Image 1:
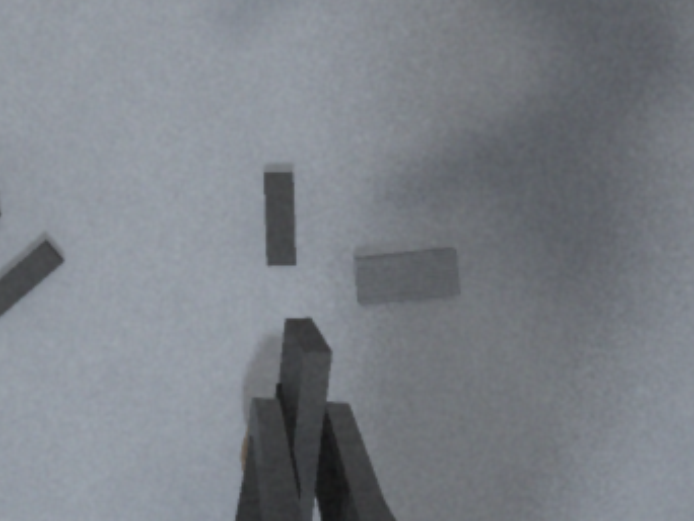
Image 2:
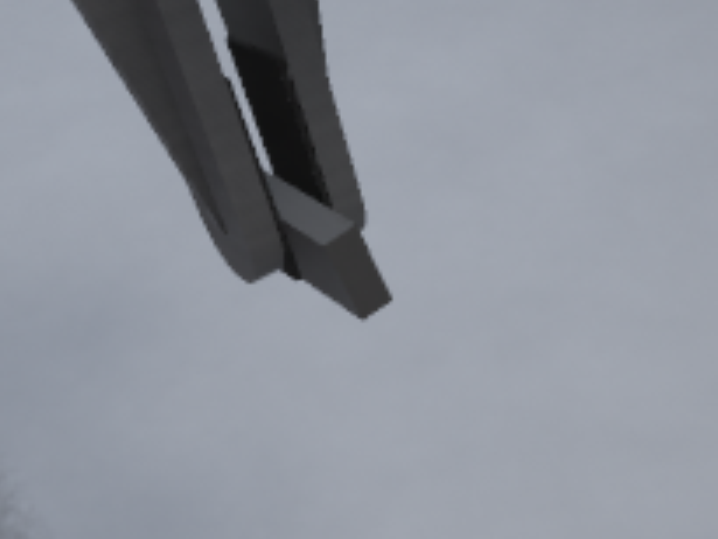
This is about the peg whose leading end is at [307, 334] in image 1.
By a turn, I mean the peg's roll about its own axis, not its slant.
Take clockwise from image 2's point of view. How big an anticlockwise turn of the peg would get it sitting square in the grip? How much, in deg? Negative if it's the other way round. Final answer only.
-8.9
